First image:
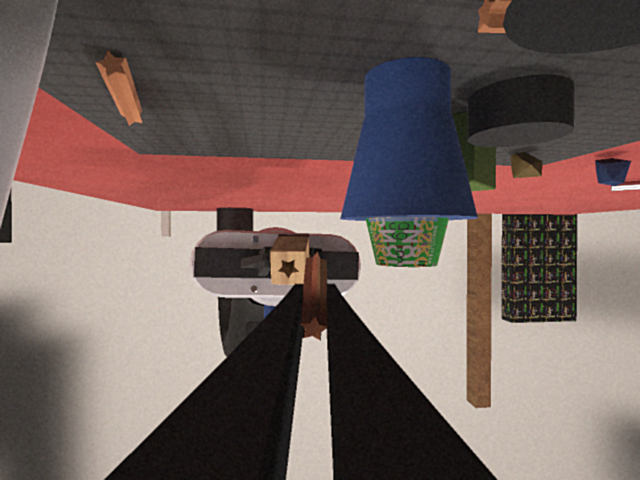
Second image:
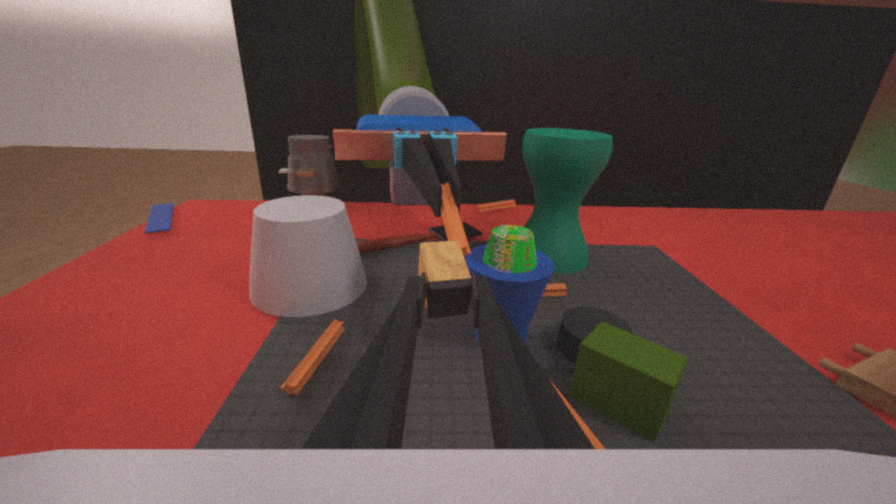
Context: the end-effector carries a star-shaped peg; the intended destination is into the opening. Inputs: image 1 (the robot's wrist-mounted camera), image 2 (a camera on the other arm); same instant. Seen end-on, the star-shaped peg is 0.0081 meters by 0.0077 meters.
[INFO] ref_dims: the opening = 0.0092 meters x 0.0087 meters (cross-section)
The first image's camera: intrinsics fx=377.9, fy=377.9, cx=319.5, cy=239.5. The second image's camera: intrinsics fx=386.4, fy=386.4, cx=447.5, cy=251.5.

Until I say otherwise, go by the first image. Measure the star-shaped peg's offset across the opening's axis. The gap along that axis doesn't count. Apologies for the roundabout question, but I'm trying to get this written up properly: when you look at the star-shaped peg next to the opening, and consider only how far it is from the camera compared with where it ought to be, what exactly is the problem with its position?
It's too close to the camera

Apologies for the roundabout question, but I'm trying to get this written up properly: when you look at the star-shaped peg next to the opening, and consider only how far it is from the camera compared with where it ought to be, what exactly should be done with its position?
Move it farther from the camera

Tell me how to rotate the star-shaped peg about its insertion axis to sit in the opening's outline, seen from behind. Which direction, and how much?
Clockwise, 27 degrees

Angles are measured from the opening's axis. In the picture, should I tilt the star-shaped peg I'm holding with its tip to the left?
No

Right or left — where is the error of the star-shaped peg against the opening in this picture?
Right
